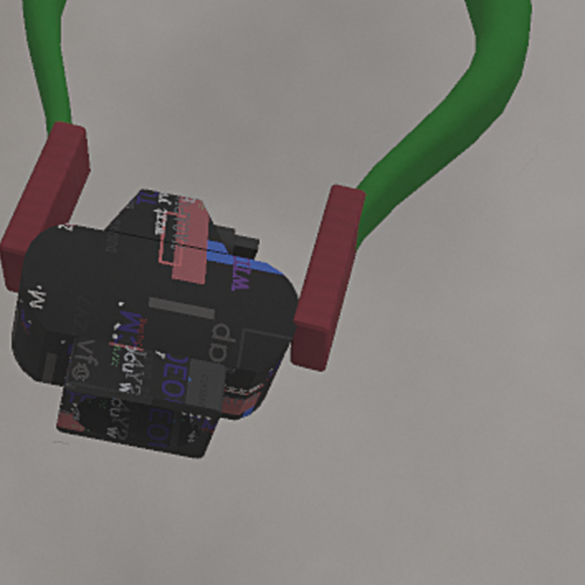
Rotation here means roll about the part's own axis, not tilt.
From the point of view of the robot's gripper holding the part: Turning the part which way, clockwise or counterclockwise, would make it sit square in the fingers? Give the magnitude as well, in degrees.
clockwise, 11°

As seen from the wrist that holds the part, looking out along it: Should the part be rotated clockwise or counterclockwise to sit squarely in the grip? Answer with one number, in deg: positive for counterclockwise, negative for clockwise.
-11
